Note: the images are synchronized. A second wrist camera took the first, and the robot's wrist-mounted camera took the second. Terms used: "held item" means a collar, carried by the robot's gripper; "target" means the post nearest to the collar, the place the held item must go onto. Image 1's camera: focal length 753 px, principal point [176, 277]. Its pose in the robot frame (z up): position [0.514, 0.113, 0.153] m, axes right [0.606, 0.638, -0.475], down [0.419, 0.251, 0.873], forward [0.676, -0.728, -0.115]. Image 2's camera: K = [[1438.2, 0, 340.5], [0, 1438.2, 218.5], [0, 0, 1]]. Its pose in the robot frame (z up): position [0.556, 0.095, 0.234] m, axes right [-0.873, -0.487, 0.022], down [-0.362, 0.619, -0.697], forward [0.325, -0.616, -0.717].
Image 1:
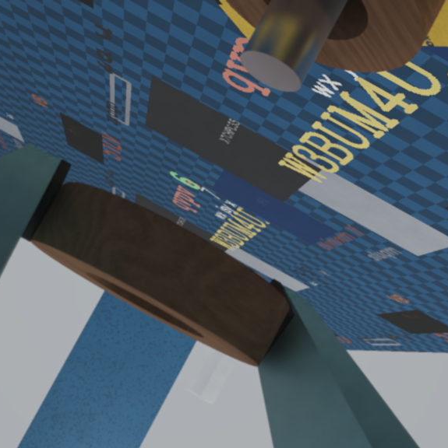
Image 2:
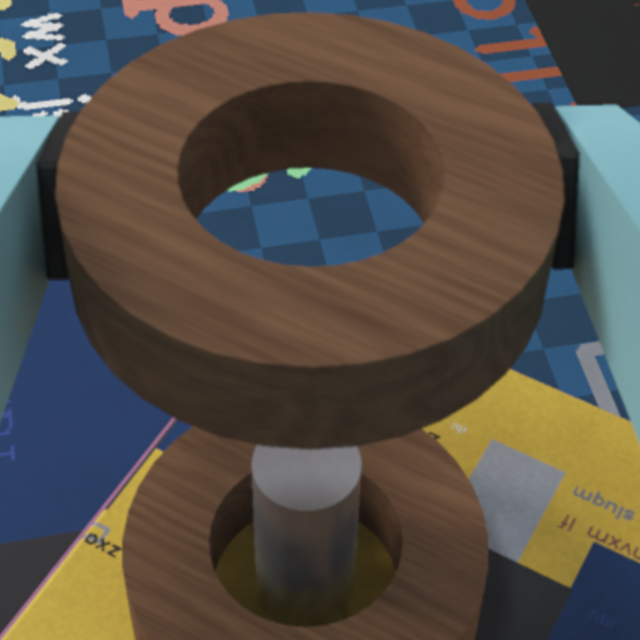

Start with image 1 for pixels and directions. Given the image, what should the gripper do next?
It's lined up and straight, so slide it straight on.
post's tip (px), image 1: [270, 71]
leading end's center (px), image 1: [175, 248]
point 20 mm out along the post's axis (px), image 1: [220, 163]
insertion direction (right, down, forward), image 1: [0.47, -0.87, 0.11]
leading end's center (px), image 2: [309, 255]
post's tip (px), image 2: [306, 463]
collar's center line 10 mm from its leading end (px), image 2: [310, 180]
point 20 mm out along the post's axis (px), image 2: [307, 355]
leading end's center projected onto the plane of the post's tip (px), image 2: [307, 481]
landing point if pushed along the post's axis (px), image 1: [274, 68]
